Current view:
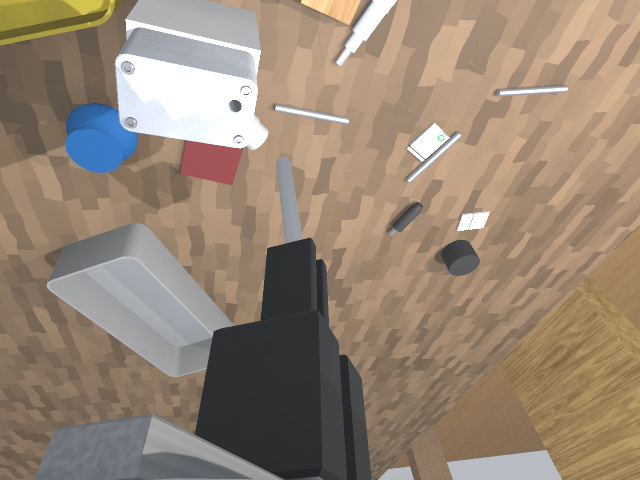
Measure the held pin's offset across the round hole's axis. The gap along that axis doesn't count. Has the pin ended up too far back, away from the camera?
No
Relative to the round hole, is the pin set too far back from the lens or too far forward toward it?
Too far forward toward the lens, 1.2 mm.
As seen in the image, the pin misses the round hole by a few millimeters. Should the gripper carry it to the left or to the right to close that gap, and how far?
To the left, 18.6 mm
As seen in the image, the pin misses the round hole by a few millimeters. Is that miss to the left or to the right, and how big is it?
To the right, 18.6 mm
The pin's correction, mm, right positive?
-18.6 mm
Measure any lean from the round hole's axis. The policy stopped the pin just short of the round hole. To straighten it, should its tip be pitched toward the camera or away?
Its tip should be pitched away from the camera.
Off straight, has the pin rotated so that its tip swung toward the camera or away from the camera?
Toward the camera
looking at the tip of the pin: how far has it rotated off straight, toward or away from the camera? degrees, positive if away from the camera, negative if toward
-2°
